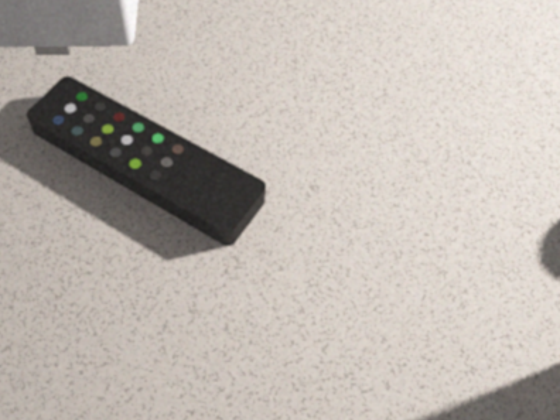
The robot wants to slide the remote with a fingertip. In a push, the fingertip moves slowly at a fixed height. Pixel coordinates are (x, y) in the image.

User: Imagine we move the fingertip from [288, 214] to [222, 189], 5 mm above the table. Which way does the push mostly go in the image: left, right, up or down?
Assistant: left

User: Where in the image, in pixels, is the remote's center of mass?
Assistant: [143, 156]

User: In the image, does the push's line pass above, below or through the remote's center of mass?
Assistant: Through it

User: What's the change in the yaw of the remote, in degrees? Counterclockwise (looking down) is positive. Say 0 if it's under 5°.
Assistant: 0
